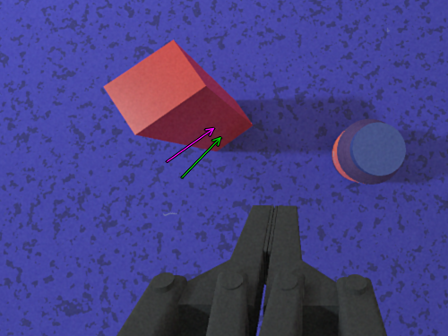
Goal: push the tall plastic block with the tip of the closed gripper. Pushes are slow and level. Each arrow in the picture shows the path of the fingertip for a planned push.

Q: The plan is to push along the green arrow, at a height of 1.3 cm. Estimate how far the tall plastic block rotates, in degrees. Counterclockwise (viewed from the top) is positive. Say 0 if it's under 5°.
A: 26
